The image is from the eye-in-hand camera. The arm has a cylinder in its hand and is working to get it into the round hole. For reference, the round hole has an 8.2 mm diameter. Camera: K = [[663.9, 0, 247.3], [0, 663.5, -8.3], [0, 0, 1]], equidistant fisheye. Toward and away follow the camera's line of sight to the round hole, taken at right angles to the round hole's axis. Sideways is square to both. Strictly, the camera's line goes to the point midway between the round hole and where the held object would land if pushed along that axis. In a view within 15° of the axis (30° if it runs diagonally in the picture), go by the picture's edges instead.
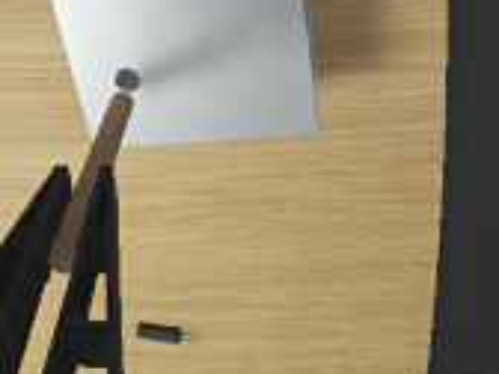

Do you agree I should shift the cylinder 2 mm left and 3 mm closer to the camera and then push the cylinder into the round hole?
No. Swing the cylinder's tail end 3 degrees left, pivoting on its tip. Then make that move, and guide it straight in.
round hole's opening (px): (127, 80)
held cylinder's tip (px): (122, 102)
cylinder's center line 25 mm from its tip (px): (104, 150)
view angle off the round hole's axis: 33 degrees
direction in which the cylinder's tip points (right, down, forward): [0.04, -0.40, 0.92]
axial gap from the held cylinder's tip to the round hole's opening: 8 mm
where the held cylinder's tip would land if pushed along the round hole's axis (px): (128, 89)
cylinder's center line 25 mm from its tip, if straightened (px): (100, 147)
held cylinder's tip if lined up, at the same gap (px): (121, 92)
